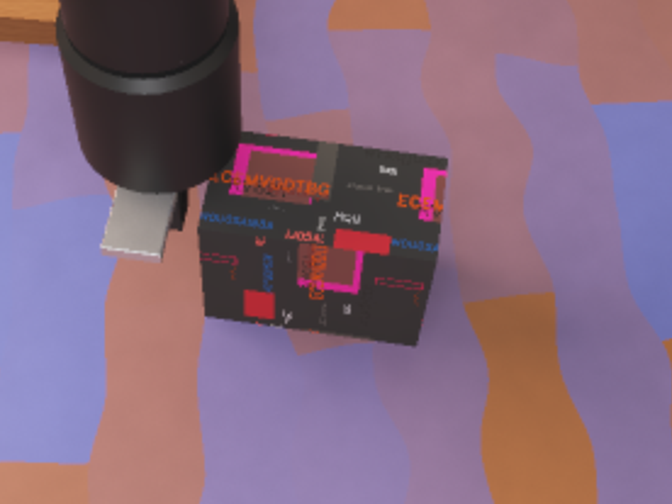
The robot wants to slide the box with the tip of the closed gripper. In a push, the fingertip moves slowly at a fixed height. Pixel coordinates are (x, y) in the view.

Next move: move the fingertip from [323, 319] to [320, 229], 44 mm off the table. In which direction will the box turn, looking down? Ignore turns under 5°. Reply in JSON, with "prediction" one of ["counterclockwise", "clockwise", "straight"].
{"prediction": "straight"}

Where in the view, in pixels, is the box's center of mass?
[321, 240]

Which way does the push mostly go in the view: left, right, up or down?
up
